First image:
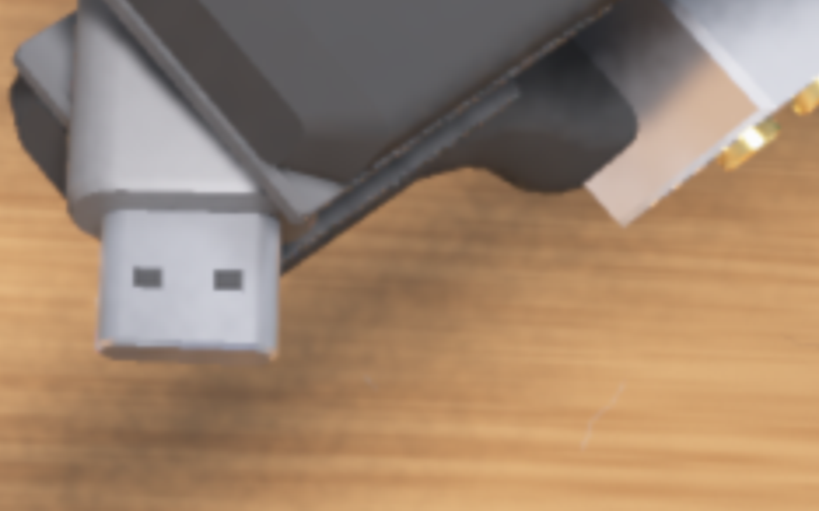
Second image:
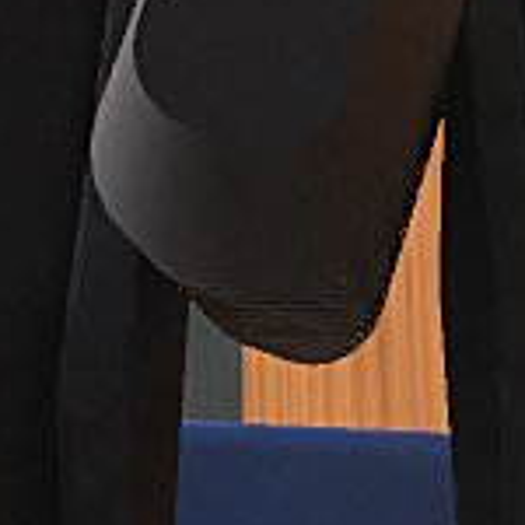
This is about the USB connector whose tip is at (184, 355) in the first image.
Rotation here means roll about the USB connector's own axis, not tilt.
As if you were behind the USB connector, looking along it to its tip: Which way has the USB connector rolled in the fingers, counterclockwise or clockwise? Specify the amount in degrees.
Clockwise, 19°
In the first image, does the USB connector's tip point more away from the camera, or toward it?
Toward
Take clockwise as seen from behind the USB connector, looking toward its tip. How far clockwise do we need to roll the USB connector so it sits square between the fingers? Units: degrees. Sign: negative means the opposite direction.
-19
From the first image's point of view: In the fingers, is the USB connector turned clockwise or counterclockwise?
Counterclockwise
